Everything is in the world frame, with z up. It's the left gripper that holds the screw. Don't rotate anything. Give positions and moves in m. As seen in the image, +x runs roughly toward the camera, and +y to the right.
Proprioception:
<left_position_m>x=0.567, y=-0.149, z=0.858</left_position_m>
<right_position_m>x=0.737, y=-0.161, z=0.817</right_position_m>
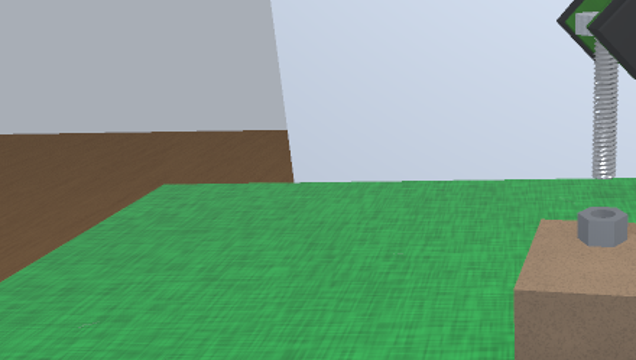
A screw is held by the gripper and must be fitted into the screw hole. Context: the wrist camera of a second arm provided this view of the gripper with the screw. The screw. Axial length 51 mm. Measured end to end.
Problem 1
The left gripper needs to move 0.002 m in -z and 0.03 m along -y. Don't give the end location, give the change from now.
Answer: x=0.000, y=-0.030, z=-0.002
